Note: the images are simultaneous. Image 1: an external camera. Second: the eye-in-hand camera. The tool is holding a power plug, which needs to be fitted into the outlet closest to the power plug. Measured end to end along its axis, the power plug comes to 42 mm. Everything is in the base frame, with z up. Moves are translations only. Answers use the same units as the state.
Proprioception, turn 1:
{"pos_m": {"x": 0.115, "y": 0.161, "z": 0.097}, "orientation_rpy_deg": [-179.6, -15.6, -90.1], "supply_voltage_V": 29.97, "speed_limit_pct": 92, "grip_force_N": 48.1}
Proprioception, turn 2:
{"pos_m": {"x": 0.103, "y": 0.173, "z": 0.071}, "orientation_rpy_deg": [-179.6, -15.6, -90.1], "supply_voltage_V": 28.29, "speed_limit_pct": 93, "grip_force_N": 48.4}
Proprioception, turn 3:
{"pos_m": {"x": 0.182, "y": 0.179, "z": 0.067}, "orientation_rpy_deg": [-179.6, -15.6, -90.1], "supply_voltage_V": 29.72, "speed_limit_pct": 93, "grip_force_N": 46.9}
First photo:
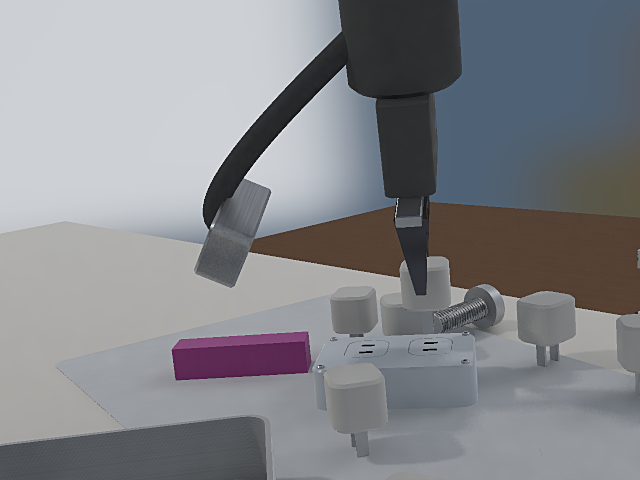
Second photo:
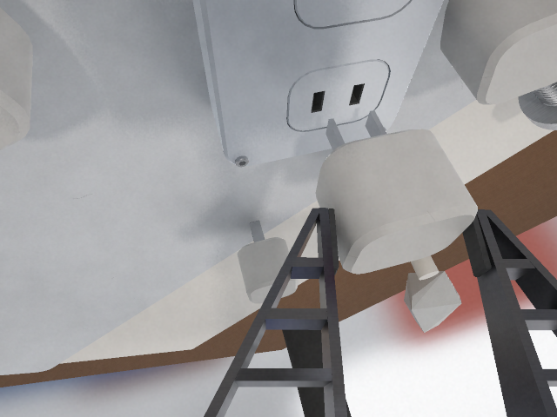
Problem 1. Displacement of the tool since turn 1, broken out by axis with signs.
{"x": 0.067, "y": 0.018, "z": -0.030}
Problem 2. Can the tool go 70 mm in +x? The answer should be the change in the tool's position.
{"x": 0.070, "y": 0.000, "z": 0.000}
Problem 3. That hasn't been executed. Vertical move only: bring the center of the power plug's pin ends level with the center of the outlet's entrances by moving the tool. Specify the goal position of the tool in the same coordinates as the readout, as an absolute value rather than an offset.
{"x": 0.182, "y": 0.179, "z": 0.057}
